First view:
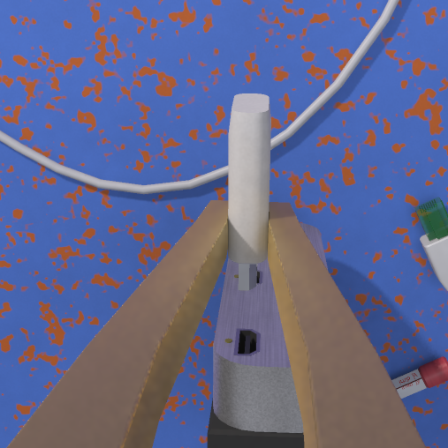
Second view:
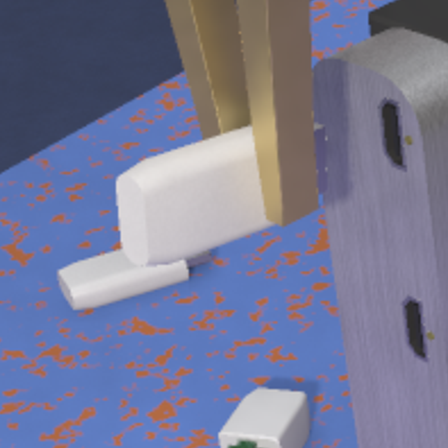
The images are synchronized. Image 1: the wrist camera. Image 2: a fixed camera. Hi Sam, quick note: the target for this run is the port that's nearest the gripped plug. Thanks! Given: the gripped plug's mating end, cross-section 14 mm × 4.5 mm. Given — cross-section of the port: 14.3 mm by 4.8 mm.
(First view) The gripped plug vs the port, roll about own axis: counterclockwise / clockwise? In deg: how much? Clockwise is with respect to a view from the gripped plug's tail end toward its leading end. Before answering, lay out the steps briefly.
Across its leading end, its midline runs from (239, 277) to (256, 278)
Matched to the port, that would run from (239, 277) to (256, 278)
So it's rolled about 0°
=> 0 deg
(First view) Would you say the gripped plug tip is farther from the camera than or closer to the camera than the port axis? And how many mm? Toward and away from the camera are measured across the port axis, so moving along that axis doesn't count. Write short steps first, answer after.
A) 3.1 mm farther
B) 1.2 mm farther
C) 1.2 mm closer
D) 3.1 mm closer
The first view: leading end at (248, 277), port at (247, 342)
The second view: leading end at (319, 155), port at (392, 133)
Let g be the gap along the axis, d the offset away from the first view's camera, and s the offset to the right in the first view
s ≈ -0.3 mm
In the first view it looks 16.5 mm out along the axis: 0.89 g + 0.45 d = 16.5
In the second view it looks -2.5 mm across the axis (down is positive): 0.86 d - 0.51 s = -2.5
Solving: g = 20.1 mm, d = -3.1 mm
=> D
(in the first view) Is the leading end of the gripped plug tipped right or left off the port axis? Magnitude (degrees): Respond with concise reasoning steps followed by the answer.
Leading end at (248, 277)
30 mm back along its center line: (249, 169)
If it were straight, that would be at (250, 165)
The difference has a component of 0.9 px left
At about 4.07 px/mm, that's 0.9 / 4.07 = 0.2 mm
Its tail end leans asin(0.2 / 30) = 0° that way
=> 0 deg
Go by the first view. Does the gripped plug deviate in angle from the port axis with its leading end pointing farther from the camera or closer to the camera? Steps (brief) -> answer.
If it were straight, the gripped plug would be seen about 69° from end-on
It's seen about 62° from end-on
Its tail end leans 69 - 62 = 7° closer to the camera, so its leading end points farther from the camera
=> Farther
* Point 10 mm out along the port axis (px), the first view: (248, 308)
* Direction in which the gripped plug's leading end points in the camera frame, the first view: [-0.02, 0.91, 0.41]
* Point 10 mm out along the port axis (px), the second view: (357, 151)
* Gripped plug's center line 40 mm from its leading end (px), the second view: (160, 211)
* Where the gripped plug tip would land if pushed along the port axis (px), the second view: (391, 120)
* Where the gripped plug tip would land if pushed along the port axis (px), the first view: (246, 347)
